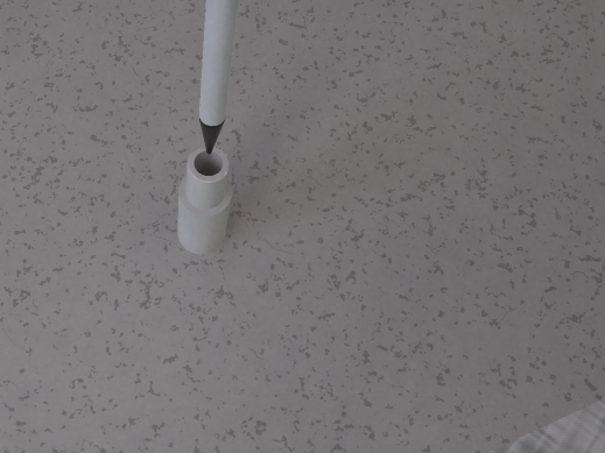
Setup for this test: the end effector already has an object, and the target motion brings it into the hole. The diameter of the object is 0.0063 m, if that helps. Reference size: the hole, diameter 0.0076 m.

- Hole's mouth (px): [208, 163]
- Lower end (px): [209, 152]
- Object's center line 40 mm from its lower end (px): [218, 46]
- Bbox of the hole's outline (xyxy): [194, 150, 222, 175]
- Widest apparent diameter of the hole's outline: 29 px
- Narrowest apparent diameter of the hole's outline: 25 px
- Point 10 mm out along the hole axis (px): [210, 143]
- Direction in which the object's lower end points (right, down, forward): [0.02, 0.38, 0.93]

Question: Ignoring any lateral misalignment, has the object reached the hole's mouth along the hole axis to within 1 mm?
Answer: No
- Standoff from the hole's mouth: 3.8 mm
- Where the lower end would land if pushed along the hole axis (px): [208, 159]

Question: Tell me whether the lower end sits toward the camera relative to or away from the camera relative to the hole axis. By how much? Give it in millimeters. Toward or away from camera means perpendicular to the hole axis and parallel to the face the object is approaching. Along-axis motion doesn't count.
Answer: Away, 1.1 mm

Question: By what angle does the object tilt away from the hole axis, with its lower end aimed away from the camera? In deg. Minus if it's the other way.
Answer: -3

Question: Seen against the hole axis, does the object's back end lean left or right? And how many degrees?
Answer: 0 deg
